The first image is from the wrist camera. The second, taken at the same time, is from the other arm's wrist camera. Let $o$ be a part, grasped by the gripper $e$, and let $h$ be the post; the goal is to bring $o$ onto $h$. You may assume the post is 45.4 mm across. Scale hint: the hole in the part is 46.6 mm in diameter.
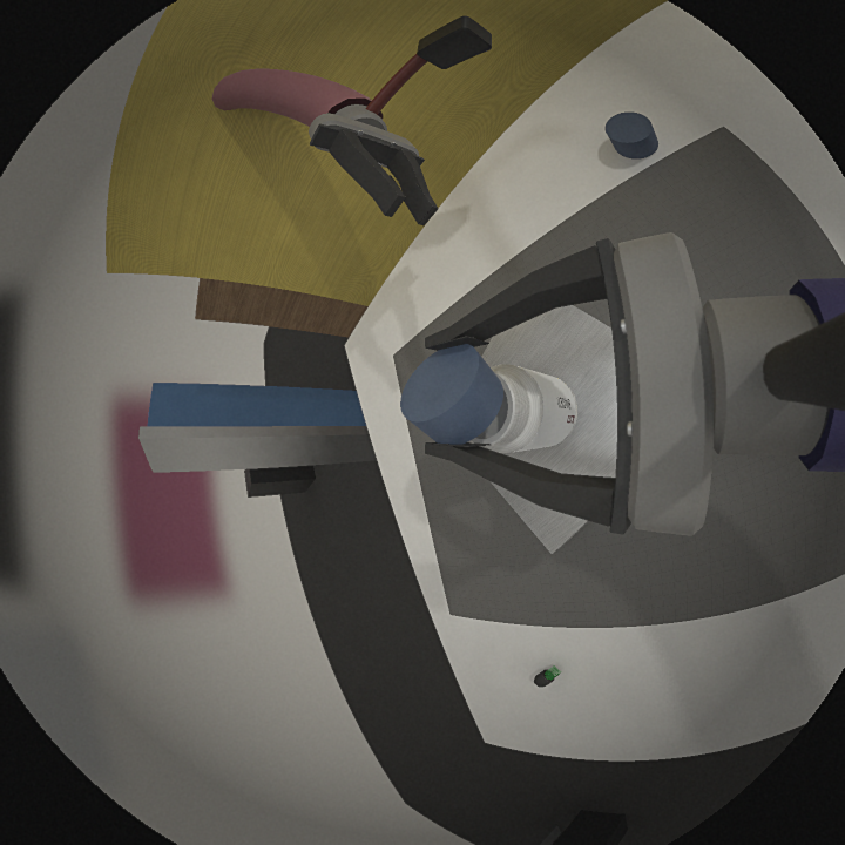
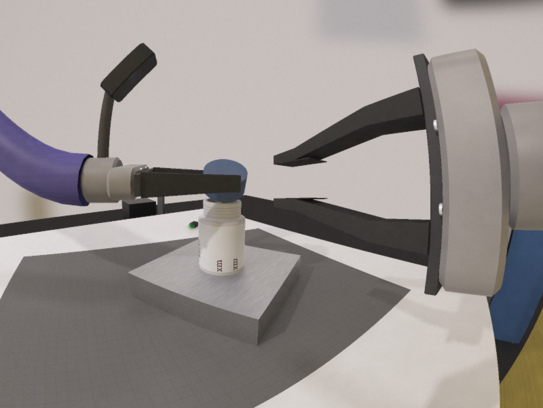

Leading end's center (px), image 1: (463,406)
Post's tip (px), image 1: (481,407)
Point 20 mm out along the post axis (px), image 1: (458,405)
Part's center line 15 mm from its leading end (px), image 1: (448,391)
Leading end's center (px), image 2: (223,188)
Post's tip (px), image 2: (222,200)
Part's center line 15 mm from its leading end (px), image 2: (224,178)
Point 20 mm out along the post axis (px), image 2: (222,183)
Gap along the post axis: 1.43 cm
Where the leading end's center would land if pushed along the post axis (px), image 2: (223,200)
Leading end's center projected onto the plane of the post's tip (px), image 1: (479,407)
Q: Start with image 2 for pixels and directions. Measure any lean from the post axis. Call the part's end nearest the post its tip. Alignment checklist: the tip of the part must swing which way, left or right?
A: right
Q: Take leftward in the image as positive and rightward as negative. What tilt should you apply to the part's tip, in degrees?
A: -3°
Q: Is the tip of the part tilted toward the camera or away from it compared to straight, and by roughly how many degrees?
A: Away from the camera, 31°
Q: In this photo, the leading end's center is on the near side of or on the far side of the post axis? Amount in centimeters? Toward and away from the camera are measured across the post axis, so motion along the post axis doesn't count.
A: Far side, 0.05 cm
